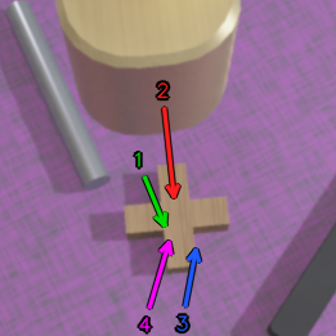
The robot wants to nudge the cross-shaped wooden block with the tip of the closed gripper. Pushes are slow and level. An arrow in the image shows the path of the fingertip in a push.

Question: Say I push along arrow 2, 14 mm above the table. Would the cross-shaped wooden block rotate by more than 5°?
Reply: No.
